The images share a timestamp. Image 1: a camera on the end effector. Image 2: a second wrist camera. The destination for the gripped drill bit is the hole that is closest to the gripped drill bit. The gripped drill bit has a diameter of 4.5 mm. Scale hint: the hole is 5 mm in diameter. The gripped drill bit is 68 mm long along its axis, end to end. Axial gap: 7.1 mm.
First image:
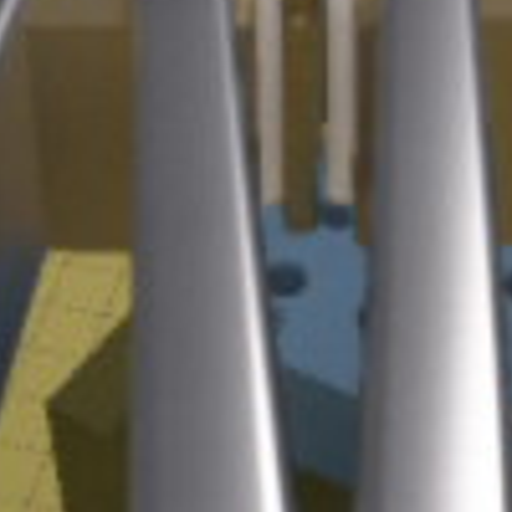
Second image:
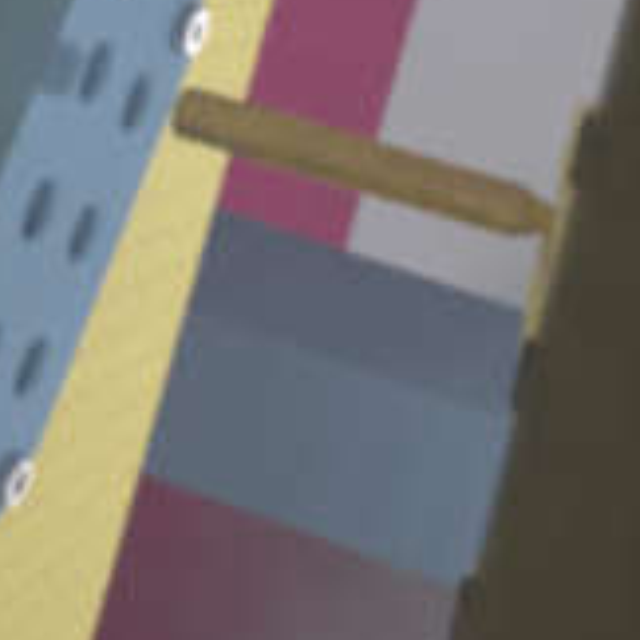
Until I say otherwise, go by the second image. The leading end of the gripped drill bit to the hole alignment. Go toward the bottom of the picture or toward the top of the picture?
up
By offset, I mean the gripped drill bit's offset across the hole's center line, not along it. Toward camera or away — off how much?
3 mm away from the camera.
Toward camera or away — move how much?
3 mm toward the camera.
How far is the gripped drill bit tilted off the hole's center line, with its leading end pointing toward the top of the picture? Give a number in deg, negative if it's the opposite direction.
-2
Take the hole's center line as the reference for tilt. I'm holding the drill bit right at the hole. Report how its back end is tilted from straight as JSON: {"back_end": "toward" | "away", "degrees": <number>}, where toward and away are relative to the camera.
{"back_end": "away", "degrees": 2}
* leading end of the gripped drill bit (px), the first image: (300, 223)
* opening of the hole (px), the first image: (284, 278)
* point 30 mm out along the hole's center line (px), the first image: (283, 86)
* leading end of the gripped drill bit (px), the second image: (179, 110)
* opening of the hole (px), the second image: (96, 72)
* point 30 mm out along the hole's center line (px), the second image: (429, 181)
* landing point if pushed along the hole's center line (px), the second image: (103, 85)
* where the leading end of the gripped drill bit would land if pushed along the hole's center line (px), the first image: (300, 265)
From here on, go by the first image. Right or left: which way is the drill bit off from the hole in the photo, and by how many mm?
Right, 2 mm
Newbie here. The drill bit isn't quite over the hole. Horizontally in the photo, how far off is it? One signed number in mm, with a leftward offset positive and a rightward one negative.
-2 mm
